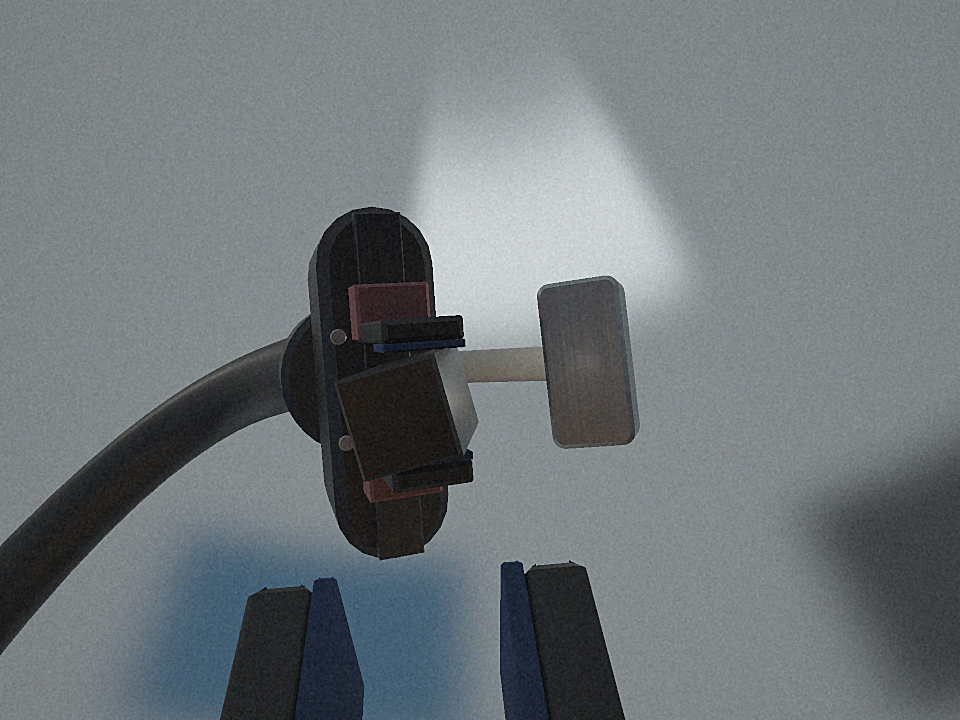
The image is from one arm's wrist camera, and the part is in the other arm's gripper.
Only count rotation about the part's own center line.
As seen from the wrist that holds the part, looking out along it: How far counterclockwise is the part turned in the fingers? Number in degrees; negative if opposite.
-12
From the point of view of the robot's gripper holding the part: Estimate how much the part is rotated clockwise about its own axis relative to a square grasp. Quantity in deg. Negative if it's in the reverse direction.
12
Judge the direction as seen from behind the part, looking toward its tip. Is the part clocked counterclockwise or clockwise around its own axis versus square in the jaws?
Clockwise
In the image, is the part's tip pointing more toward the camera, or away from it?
Toward
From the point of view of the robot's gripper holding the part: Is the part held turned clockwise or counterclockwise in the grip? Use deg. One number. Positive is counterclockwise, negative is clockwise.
-12
